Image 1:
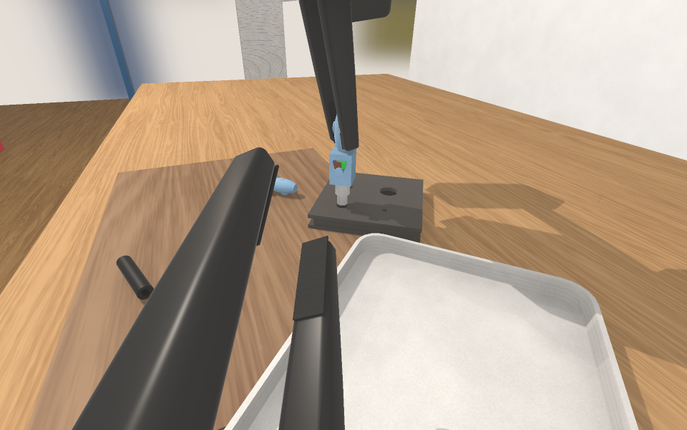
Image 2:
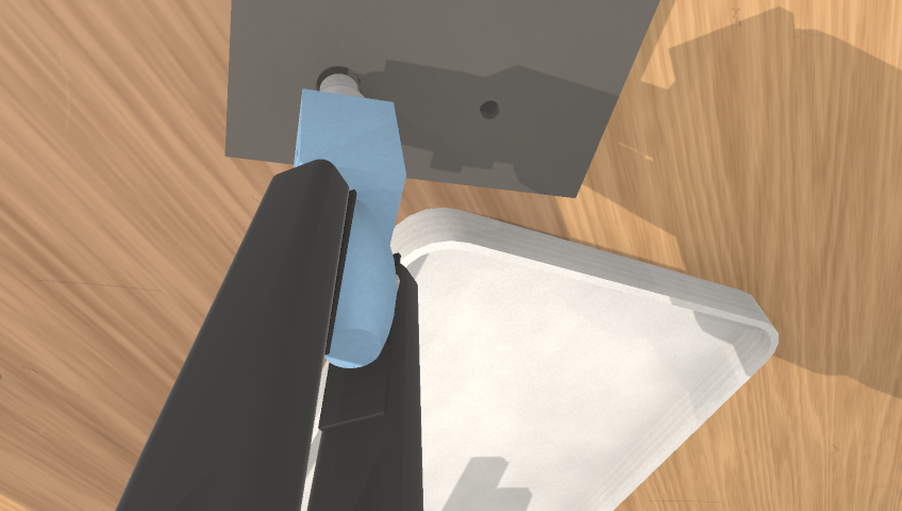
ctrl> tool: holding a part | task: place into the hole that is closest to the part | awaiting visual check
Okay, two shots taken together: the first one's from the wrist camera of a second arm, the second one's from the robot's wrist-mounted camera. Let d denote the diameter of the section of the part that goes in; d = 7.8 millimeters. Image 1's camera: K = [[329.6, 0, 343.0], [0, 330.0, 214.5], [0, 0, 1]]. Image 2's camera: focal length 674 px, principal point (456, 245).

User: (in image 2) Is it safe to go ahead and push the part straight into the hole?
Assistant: Yes. It's lined up and straight, so slide it straight in.
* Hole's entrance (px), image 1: (342, 205)
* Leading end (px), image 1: (342, 203)
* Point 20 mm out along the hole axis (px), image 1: (342, 181)
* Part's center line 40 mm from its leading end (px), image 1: (343, 153)
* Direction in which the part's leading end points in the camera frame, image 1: [-0.02, 0.86, 0.51]
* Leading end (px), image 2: (339, 91)
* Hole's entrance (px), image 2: (339, 87)
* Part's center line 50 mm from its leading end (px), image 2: (347, 250)
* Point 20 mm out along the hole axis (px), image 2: (341, 137)
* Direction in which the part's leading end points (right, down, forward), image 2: [-0.15, -0.64, 0.76]
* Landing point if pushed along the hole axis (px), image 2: (339, 87)
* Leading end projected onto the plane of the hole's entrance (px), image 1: (342, 205)
